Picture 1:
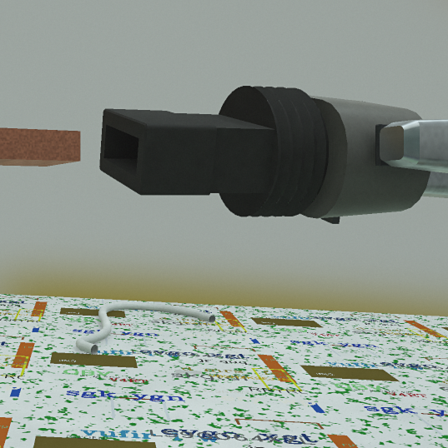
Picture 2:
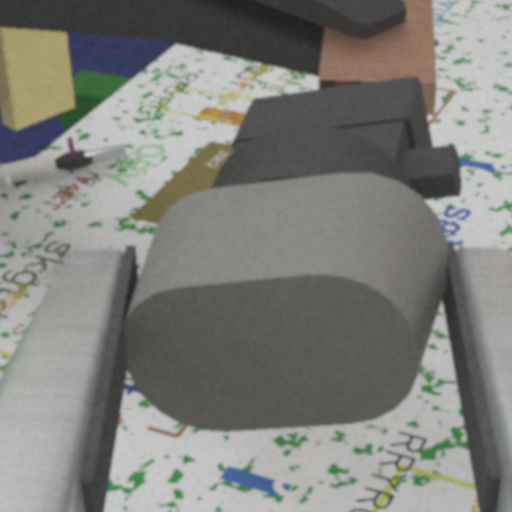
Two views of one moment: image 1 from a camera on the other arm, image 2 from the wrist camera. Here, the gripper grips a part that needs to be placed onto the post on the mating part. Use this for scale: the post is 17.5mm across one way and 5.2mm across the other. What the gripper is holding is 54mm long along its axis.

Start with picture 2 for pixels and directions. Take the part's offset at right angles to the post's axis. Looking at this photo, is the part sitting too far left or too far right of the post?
It's sitting too far left.

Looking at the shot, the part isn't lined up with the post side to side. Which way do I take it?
Right

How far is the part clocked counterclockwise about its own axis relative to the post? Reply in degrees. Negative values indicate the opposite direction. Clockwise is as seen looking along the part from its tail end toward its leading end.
13.3

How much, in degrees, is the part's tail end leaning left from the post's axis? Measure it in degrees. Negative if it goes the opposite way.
6.4

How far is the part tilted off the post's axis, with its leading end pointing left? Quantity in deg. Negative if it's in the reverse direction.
-6.4

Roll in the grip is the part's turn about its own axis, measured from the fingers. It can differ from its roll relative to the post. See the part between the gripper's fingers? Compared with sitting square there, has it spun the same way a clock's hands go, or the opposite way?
It has spun the opposite way to a clock's hands, by 13.3°.

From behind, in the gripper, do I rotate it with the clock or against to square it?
with
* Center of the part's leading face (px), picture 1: [120, 149]
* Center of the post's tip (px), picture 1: [62, 149]
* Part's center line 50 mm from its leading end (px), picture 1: [357, 153]
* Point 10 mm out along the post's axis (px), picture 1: [112, 151]
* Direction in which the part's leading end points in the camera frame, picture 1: [-0.96, 0.00, -0.27]
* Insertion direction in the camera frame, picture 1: [-0.93, 0.00, -0.37]
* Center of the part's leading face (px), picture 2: [342, 125]
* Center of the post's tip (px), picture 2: [376, 97]
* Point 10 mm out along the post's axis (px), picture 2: [375, 128]
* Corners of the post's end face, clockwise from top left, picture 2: [318, 79], [436, 83], [434, 115], [318, 111]
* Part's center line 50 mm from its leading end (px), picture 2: [274, 333]
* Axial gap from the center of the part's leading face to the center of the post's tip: 9.5 mm
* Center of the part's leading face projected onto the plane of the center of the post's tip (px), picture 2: [345, 96]
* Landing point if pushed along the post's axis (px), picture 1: [72, 147]
